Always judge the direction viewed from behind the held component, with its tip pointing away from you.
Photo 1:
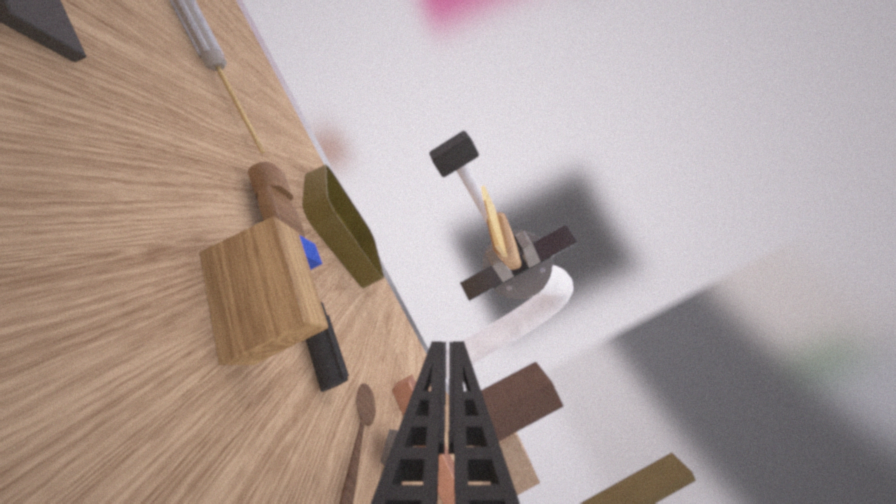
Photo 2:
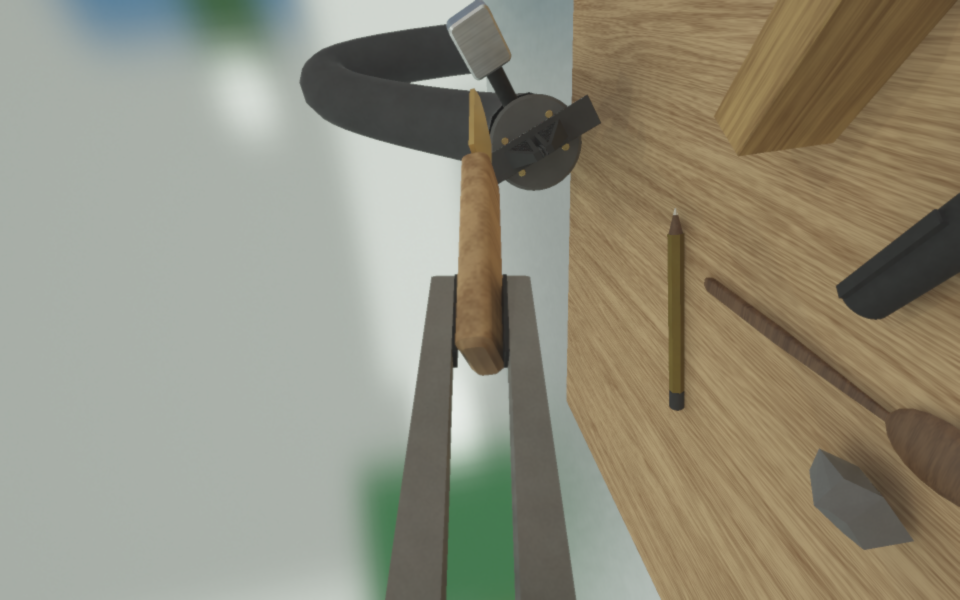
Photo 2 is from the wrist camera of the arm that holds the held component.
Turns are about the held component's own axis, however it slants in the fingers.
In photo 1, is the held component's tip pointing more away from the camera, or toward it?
Toward
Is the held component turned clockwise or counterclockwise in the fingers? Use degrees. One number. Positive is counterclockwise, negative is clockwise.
+15
